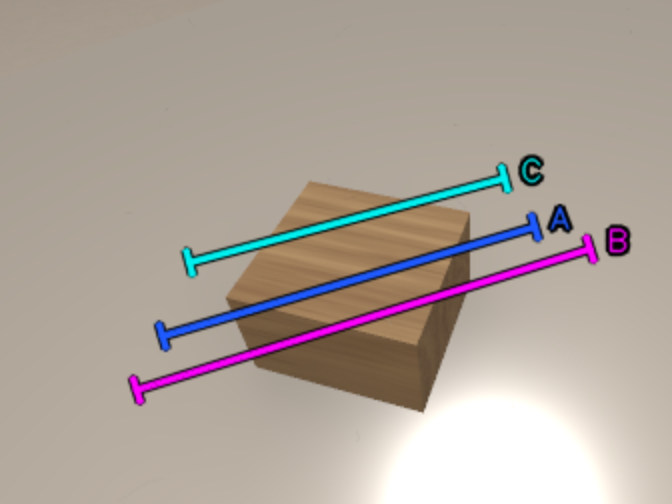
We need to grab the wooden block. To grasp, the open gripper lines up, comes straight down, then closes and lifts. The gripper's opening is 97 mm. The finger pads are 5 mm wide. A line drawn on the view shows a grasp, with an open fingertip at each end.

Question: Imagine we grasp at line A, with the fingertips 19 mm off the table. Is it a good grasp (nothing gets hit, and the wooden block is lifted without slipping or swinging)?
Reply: Yes.
